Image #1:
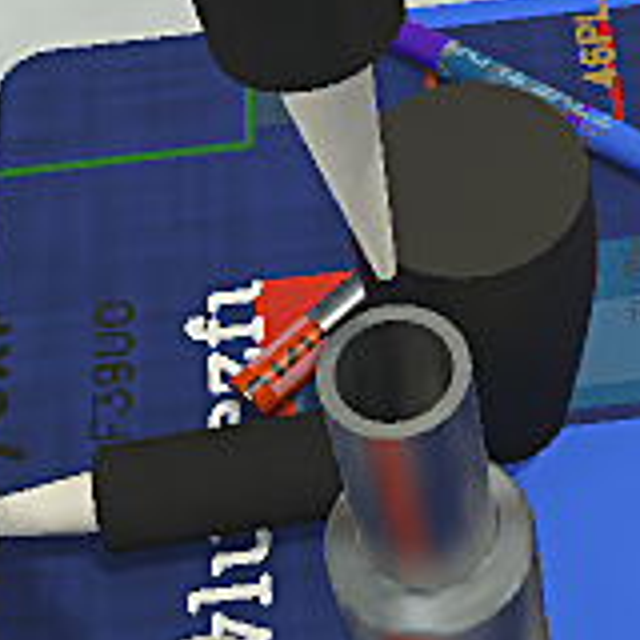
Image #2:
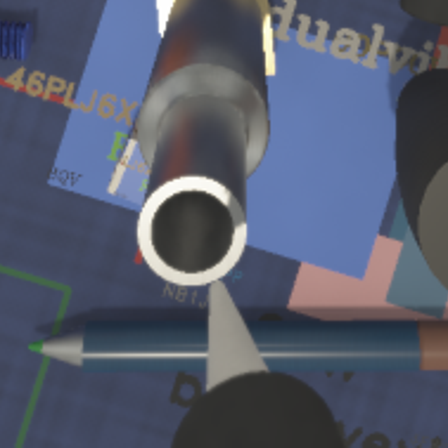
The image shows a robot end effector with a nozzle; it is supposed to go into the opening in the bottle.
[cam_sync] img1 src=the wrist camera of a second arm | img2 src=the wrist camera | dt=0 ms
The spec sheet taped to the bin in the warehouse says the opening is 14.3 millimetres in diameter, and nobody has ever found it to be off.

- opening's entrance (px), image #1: (393, 370)
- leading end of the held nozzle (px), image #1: (386, 271)
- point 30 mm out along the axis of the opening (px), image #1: (362, 224)
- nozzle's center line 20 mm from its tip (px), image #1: (348, 153)
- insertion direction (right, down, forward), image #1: [0.06, 0.60, 0.80]
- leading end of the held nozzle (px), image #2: (217, 288)
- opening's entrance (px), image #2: (192, 231)
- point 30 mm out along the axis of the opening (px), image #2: (180, 339)
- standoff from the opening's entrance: 1.3 cm
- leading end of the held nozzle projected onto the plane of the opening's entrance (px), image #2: (219, 245)
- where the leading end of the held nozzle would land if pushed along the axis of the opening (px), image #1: (398, 332)
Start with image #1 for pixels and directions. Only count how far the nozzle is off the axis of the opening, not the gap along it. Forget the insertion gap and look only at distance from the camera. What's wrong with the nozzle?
Too far from the camera.
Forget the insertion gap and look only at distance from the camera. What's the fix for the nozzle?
Move it toward the camera.
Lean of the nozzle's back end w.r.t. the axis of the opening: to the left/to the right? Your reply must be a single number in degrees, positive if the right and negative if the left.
-4.0
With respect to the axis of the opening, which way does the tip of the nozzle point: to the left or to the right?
right
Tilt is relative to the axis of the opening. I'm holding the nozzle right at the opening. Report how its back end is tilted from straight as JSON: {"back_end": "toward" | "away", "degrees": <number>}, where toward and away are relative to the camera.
{"back_end": "away", "degrees": 7.4}
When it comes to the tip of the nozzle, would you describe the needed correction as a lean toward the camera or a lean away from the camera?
Away
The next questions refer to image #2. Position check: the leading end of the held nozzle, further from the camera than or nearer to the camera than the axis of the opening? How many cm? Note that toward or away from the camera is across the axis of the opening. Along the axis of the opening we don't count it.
0.2 cm further
